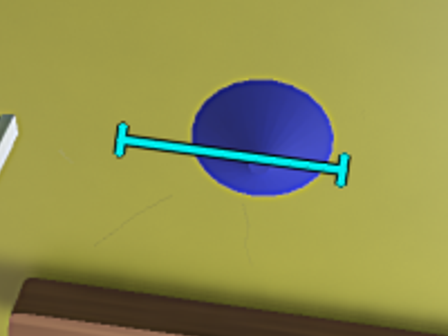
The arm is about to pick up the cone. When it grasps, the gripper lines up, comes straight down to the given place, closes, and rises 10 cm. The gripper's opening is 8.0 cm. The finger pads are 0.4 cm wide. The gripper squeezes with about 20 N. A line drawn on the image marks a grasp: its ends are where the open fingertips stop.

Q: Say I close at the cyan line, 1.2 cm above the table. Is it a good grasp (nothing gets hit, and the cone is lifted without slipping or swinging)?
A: No
